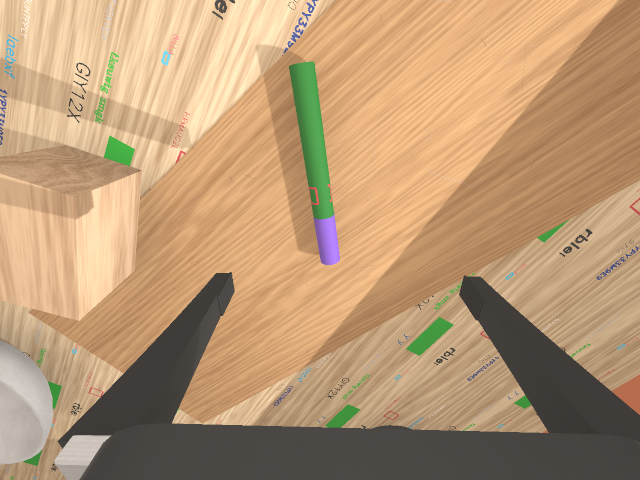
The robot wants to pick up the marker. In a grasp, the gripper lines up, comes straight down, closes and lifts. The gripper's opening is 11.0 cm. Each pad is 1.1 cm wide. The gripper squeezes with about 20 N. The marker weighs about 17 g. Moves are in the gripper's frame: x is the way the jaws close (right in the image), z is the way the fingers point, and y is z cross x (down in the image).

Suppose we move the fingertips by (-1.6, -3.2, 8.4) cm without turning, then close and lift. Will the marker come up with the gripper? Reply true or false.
false
